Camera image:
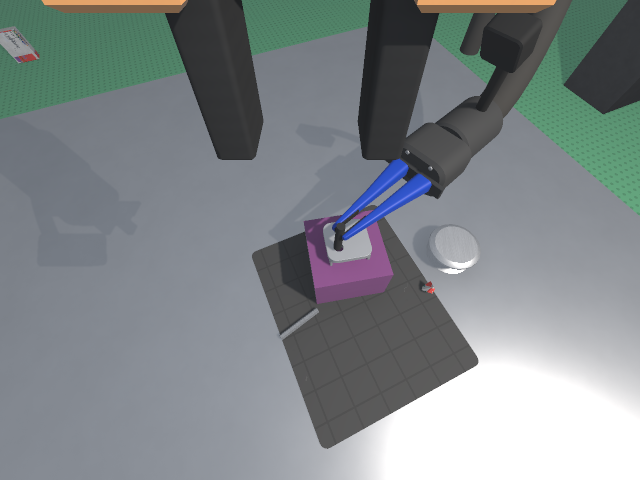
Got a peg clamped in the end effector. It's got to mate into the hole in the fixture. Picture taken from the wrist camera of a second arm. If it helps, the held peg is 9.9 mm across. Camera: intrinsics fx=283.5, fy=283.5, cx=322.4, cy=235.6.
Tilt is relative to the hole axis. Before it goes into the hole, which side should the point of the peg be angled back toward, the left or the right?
It should be angled back toward the right.
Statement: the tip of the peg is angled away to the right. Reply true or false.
false
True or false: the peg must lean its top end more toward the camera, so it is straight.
True
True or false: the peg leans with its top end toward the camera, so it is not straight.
False
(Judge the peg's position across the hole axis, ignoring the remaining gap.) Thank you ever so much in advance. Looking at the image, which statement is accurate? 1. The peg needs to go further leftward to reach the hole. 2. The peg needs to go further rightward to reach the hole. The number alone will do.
2
